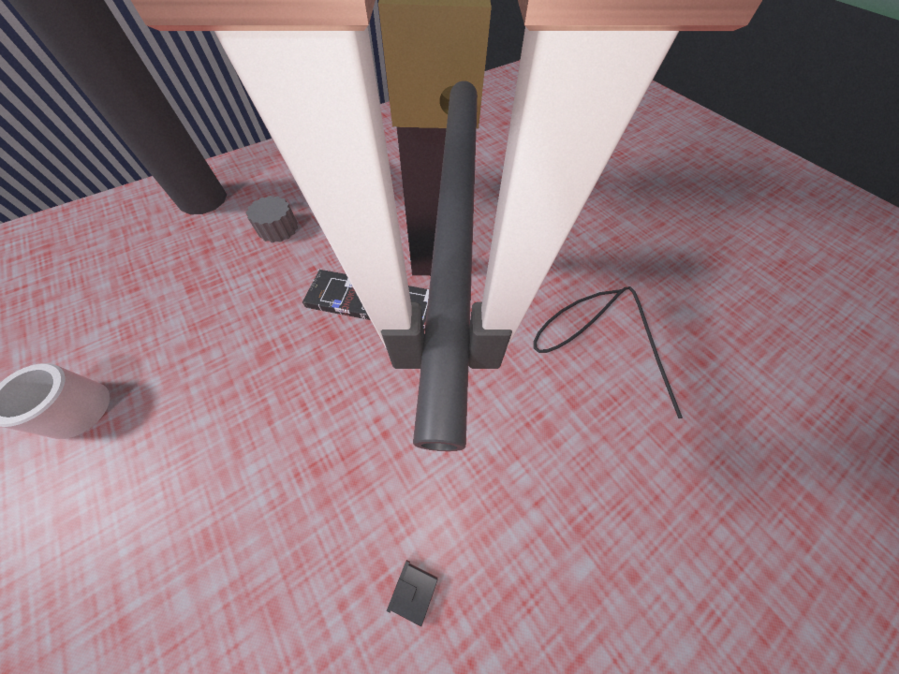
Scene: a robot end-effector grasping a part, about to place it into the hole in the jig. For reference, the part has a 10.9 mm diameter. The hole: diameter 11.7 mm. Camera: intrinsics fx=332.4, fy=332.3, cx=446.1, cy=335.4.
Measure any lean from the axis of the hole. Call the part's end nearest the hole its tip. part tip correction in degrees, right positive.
-4
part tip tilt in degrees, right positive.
4
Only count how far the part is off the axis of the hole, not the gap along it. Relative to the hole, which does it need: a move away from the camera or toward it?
away
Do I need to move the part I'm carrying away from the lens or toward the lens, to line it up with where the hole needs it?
I need to move it away from the lens.
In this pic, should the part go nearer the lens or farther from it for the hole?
Farther
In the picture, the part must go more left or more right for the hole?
More left
